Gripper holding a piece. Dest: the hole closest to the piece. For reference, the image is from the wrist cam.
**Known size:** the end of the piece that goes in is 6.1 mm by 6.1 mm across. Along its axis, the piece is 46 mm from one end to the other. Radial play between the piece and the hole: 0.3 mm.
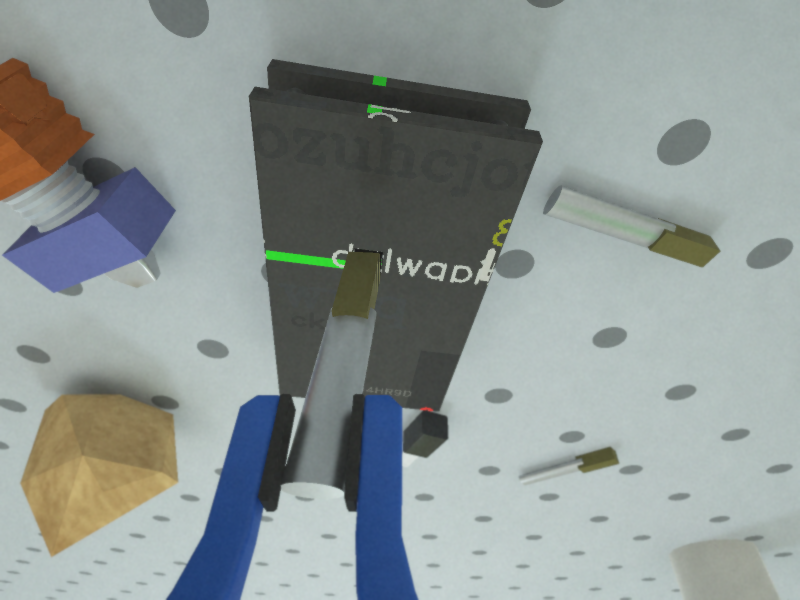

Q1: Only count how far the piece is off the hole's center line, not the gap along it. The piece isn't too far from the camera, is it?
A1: No, it isn't.
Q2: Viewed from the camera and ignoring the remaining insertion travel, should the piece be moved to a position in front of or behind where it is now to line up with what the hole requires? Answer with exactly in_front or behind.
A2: behind
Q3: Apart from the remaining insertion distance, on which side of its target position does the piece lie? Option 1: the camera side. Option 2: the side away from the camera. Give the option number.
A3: 1
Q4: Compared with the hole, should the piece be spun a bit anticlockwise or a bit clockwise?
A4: clockwise
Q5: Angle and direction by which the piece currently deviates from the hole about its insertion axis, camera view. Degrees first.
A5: 8.2° counterclockwise
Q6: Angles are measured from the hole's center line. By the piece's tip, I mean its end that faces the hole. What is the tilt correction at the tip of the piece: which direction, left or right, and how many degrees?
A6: Left, 3.4°
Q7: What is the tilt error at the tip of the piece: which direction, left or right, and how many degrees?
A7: Right, 3.4°
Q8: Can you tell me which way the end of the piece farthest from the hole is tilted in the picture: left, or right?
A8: Left
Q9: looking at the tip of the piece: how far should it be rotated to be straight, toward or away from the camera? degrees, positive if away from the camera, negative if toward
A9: -3.1°
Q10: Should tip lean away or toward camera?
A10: toward
